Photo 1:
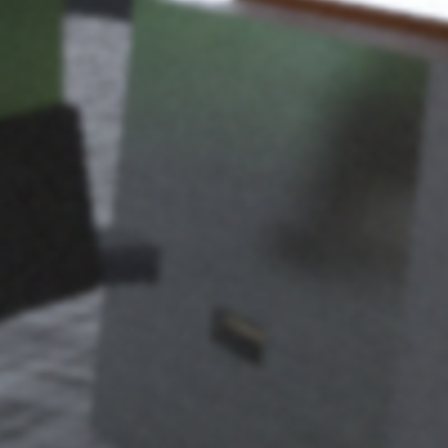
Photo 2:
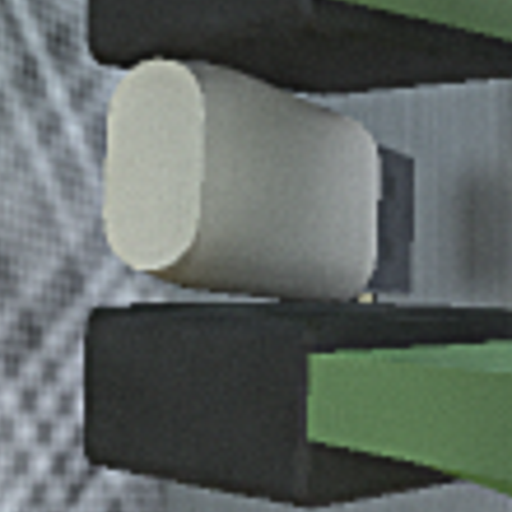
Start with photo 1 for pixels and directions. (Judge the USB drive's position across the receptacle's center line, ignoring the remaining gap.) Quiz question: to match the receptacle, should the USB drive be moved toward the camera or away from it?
Toward it
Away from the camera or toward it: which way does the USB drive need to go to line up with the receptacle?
toward
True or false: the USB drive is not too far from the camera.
False
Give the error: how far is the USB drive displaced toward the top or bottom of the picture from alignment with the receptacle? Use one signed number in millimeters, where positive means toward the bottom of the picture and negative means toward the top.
-9.7 mm
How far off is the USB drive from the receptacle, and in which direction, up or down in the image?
9.7 mm up
